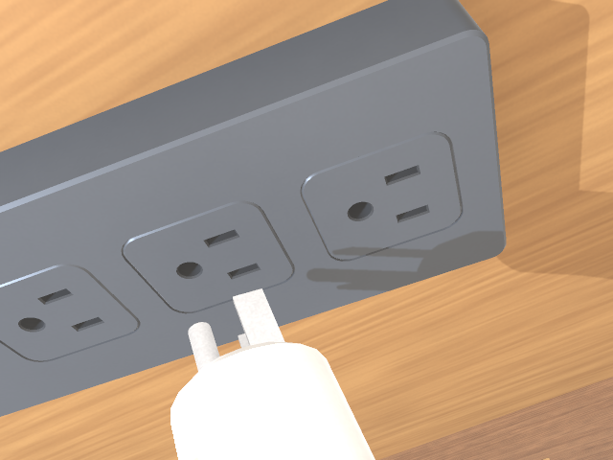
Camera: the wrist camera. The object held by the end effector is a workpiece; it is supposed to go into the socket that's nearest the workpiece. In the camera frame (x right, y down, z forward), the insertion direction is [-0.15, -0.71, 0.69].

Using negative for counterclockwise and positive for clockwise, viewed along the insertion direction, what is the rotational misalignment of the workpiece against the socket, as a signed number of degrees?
+19°

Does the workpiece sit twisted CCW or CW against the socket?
It sits twisted 19° CW.

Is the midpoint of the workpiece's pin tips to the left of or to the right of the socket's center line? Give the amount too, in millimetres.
right, 2.2 mm

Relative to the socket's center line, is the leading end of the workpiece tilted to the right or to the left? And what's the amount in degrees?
left, 12 deg

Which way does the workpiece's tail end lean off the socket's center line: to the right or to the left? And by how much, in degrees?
right, 12 deg

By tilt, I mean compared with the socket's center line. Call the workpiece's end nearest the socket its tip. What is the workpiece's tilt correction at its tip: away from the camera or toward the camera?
The tip needs 5° toward the camera.

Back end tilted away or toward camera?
toward

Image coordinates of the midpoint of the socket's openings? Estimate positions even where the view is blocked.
x=212, y=262

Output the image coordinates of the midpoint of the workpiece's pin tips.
x=226, y=320

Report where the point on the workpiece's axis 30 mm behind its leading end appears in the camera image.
x=269, y=446

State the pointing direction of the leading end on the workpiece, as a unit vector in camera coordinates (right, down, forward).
[-0.35, -0.62, 0.70]

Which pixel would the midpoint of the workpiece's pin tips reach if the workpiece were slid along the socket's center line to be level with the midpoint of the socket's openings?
x=222, y=262

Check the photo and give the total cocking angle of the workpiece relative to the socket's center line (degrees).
13 deg

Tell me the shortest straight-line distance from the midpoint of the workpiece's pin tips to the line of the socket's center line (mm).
2.2 mm
